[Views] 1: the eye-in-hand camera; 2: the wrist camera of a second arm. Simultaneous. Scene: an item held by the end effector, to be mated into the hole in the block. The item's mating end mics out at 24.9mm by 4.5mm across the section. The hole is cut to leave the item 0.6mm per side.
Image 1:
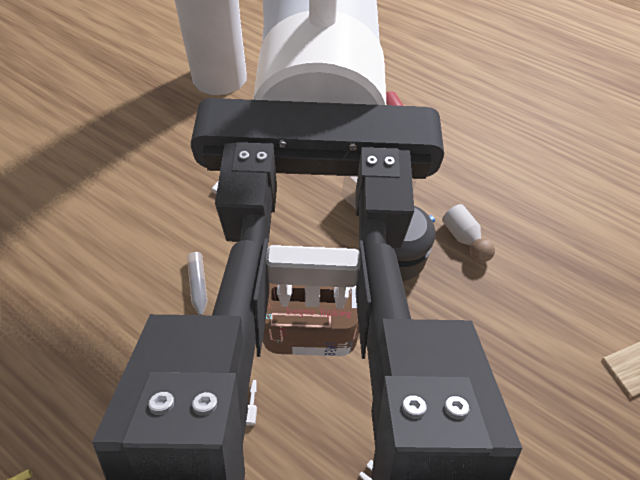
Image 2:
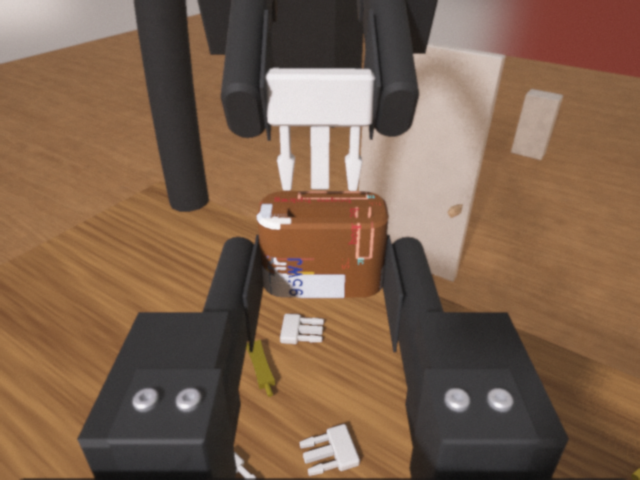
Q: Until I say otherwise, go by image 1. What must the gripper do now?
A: Move the item 3 mm left and 6 mm to the far side. Then slide it straight in.
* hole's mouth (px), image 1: [305, 295]
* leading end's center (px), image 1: [312, 301]
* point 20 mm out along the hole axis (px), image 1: [304, 270]
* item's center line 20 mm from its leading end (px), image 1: [313, 277]
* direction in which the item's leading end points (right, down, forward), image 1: [-0.02, 0.52, 0.86]
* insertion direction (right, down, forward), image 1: [-0.03, 0.53, 0.85]
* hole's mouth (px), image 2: [330, 212]
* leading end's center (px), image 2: [320, 186]
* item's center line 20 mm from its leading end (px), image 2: [320, 123]
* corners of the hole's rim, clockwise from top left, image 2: [287, 207], [372, 207], [374, 217], [286, 217]
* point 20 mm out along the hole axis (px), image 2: [330, 151]
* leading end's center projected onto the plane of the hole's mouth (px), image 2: [320, 203]
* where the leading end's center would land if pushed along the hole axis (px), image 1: [312, 308]
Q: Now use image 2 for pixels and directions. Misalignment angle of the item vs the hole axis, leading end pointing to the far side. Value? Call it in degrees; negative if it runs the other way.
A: -1
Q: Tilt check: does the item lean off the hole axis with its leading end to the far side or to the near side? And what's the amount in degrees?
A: near side, 1°
